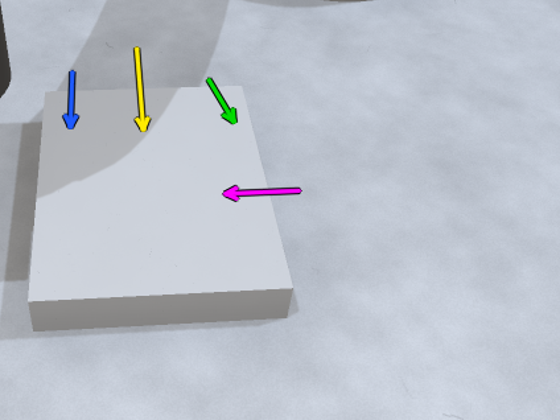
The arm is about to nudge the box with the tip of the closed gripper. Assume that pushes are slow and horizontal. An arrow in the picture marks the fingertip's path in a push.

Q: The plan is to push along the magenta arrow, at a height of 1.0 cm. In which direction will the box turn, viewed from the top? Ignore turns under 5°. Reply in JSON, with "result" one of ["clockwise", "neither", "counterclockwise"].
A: {"result": "neither"}
